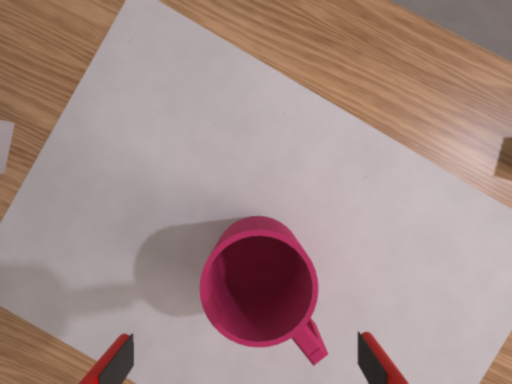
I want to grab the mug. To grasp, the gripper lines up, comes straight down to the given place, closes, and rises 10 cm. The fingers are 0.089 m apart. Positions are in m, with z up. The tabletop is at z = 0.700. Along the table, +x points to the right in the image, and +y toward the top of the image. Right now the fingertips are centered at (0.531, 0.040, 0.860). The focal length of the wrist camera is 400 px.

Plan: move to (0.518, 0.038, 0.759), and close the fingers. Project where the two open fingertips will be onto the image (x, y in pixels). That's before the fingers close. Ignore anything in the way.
(161, 286) and (298, 285)

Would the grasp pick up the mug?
No.
